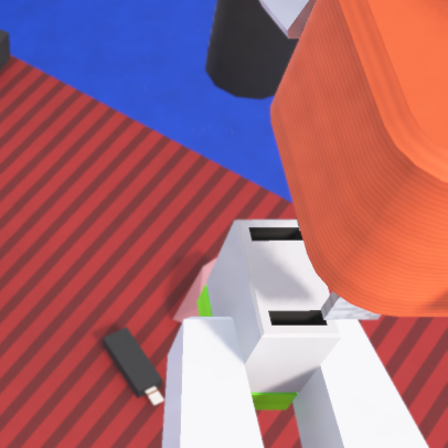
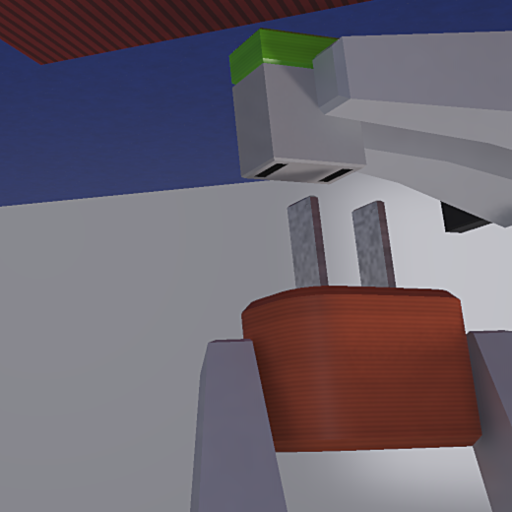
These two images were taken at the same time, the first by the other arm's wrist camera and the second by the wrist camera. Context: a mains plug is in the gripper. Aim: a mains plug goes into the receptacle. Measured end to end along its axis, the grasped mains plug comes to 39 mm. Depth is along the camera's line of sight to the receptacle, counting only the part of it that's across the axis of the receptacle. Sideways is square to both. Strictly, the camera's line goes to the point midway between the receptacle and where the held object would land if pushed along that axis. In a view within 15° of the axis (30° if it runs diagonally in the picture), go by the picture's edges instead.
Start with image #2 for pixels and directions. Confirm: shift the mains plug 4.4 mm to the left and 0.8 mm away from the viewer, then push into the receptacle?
Yes. It's already straight, so go ahead.
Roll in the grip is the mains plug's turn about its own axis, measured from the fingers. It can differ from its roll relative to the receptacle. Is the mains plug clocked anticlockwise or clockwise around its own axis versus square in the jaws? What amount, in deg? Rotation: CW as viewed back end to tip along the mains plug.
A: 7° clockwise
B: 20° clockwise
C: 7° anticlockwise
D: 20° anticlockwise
B
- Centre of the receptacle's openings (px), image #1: [286, 274]
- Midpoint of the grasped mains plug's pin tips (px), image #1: [334, 269]
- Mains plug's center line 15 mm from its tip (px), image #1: [382, 198]
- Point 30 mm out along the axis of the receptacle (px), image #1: [375, 124]
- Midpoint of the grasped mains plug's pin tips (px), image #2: [335, 202]
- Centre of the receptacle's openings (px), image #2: [303, 173]
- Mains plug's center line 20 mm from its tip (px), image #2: [350, 323]
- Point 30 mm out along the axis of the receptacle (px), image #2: [324, 351]
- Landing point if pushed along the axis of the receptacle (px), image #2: [330, 167]
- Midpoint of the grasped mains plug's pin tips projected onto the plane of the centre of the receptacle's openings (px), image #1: [318, 294]
